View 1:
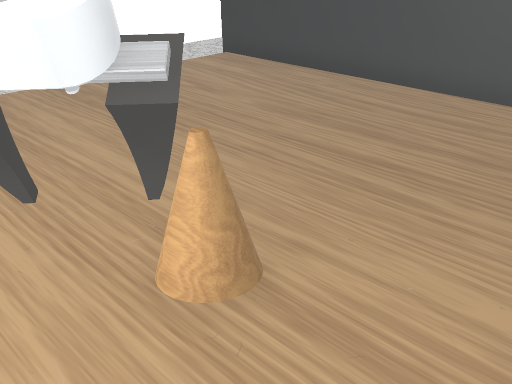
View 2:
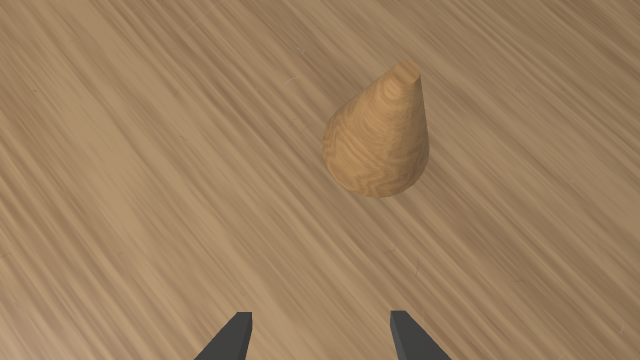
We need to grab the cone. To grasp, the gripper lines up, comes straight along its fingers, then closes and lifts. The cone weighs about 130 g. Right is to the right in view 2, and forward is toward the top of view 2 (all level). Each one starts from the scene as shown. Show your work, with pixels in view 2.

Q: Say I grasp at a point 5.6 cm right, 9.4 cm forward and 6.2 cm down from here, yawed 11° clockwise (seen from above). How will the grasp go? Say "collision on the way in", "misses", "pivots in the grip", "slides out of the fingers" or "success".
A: Open fingertips: (368, 137) and (459, 154)
Their height above the table: 5.2 cm
Way in: a finger hits the cone at (369, 135).
Answer: collision on the way in

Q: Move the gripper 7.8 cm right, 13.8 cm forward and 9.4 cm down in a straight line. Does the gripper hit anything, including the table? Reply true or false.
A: Path of the gripper's tip: (321, 318) to (429, 101)
Height above the table: 11.3 cm to 1.9 cm
After 12.3 cm, a finger hits the cone at (360, 144).
Answer: true

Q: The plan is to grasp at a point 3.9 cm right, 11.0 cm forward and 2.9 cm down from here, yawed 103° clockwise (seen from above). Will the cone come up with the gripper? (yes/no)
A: Open fingertips: (385, 146) and (402, 52)
Their height above the table: 8.5 cm
Way in: clear.
The fingers overlap it by 2.0 cm from their tips.
Width at the pads: 2.7 cm
Once gripped, the pads press on it about 20° from head-on.
Weight: about 130 g
Center of mass: (382, 129)
The pads can hold that.
Answer: yes

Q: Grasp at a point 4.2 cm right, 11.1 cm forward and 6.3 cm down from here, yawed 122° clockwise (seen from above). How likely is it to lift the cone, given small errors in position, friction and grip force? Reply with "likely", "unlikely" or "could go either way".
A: Open fingertips: (365, 157) and (410, 85)
Their height above the table: 5.0 cm
Way in: clear.
The fingers overlap it by 3.7 cm from their tips.
Width at the pads: 4.9 cm
Once gripped, the pads press on it about 20° from head-on.
Weight: about 130 g
Center of mass: (382, 129)
The pads can hold that.
Answer: likely

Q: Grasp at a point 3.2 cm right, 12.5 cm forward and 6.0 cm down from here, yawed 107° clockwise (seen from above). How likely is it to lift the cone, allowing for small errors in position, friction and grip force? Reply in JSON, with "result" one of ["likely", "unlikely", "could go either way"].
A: Open fingertips: (360, 137) and (383, 57)
Their height above the table: 5.3 cm
Way in: a finger hits the cone at (360, 133).
Answer: {"result": "unlikely"}

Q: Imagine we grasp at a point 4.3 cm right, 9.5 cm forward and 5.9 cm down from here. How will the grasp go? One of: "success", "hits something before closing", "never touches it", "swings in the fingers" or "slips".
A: Open fingertips: (345, 142) and (438, 141)
Their height above the table: 5.5 cm
Way in: clear.
The fingers overlap it by 1.3 cm from their tips.
They meet a corner or a slope.
That's too steep for friction to hold.
Answer: slips

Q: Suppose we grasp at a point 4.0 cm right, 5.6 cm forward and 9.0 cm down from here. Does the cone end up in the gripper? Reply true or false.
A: Open fingertips: (339, 214) and (425, 213)
Their height above the table: 2.3 cm
Way in: clear.
Between the pads: nothing. They close 2.6 cm short of it.
Answer: false

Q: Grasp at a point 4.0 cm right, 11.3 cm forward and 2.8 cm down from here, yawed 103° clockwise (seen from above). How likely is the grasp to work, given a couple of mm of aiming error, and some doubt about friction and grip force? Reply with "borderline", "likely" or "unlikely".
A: Open fingertips: (386, 141) and (404, 47)
Their height above the table: 8.5 cm
Way in: clear.
The fingers overlap it by 2.0 cm from their tips.
Width at the pads: 2.7 cm
Once gripped, the pads press on it about 20° from head-on.
Weight: about 130 g
Center of mass: (382, 129)
The pads can hold that.
Answer: likely
